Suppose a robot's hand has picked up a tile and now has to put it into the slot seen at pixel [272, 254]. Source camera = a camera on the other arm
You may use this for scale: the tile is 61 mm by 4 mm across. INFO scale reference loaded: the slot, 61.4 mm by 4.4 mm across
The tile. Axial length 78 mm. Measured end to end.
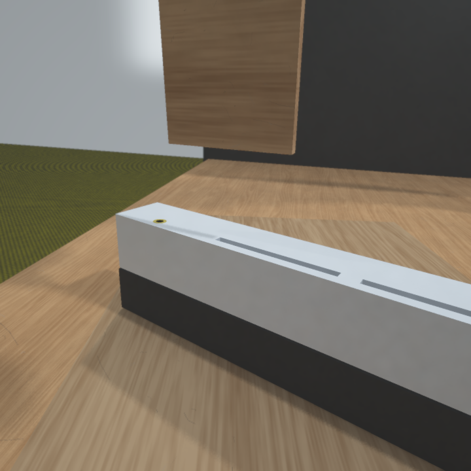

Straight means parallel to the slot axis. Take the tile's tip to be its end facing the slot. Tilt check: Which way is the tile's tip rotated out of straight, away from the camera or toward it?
The tip is rotated 3° away from the camera.

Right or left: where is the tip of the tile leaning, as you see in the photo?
right

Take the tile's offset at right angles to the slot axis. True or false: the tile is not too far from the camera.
False

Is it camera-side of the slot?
No.

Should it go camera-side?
Yes.

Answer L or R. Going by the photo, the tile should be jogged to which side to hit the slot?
R

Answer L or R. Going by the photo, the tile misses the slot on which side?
L
